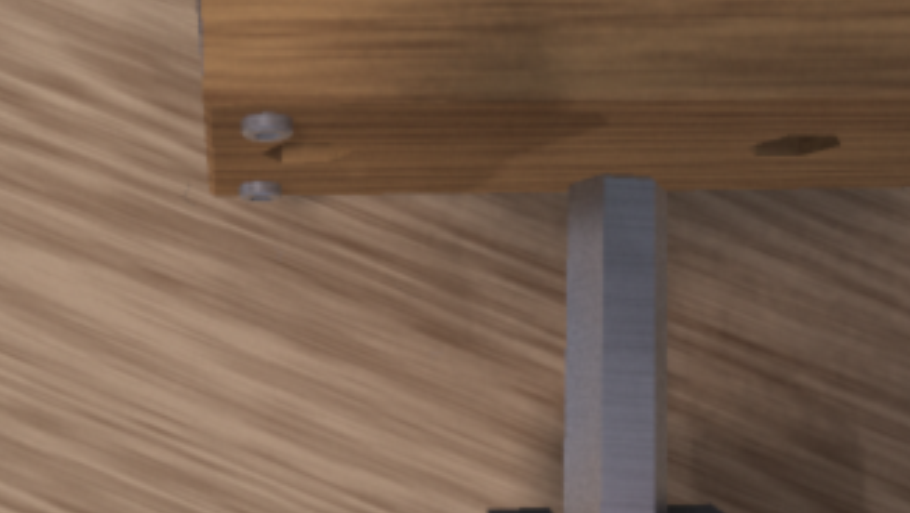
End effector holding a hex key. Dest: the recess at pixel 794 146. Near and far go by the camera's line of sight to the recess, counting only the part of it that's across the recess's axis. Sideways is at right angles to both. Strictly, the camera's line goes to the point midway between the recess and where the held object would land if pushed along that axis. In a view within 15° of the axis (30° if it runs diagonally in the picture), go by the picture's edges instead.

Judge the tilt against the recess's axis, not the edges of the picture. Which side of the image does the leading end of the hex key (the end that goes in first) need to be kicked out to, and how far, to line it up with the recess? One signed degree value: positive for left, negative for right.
3.6°

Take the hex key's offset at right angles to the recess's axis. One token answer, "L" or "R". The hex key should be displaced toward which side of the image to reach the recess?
R

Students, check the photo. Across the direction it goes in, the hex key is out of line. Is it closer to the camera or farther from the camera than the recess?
Closer

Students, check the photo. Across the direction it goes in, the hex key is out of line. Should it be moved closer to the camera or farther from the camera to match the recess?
Farther

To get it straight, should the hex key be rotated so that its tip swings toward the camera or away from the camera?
Toward the camera
